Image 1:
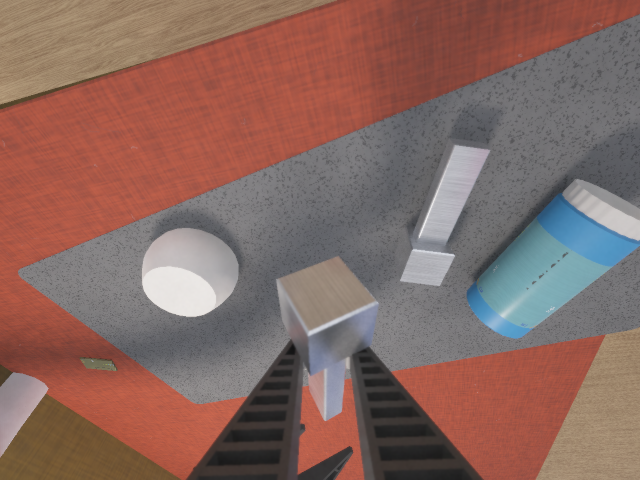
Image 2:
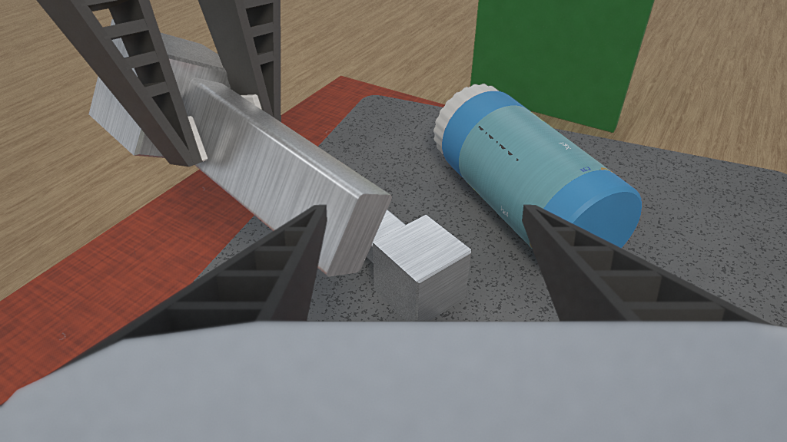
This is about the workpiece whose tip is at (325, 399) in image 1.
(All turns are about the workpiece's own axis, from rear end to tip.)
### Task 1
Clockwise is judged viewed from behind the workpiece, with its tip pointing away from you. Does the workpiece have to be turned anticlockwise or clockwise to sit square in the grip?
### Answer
clockwise
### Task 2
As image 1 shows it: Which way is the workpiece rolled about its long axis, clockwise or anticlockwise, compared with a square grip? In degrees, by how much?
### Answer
27° anticlockwise
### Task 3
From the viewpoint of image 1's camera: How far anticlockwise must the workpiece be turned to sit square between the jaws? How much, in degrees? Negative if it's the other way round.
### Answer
-27
